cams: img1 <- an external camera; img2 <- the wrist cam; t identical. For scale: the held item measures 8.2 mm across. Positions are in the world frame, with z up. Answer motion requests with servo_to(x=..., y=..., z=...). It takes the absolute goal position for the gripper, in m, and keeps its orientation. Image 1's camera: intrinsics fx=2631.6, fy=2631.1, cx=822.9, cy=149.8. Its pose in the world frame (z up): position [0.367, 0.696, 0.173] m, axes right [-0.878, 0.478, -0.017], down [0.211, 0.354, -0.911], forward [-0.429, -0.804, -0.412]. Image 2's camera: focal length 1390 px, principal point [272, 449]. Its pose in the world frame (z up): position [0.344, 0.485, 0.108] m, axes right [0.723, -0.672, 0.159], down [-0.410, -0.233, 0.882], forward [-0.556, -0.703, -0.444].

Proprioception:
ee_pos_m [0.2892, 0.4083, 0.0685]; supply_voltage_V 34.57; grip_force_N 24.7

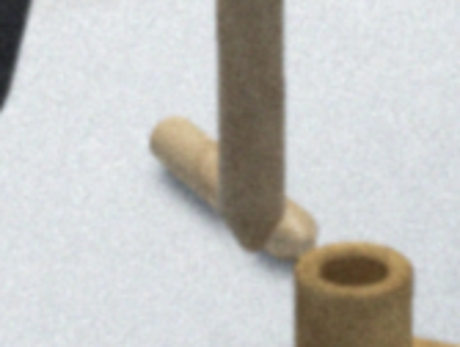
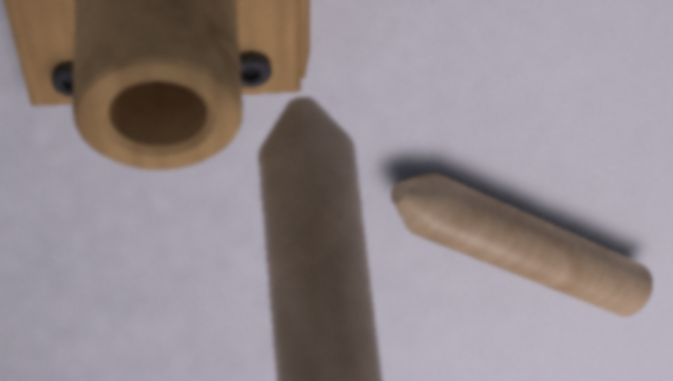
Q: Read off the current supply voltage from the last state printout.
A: 34.57 V
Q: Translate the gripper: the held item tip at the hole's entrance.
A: servo_to(x=0.2786, y=0.4148, z=0.0659)
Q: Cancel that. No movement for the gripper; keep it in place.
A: servo_to(x=0.2892, y=0.4083, z=0.0685)
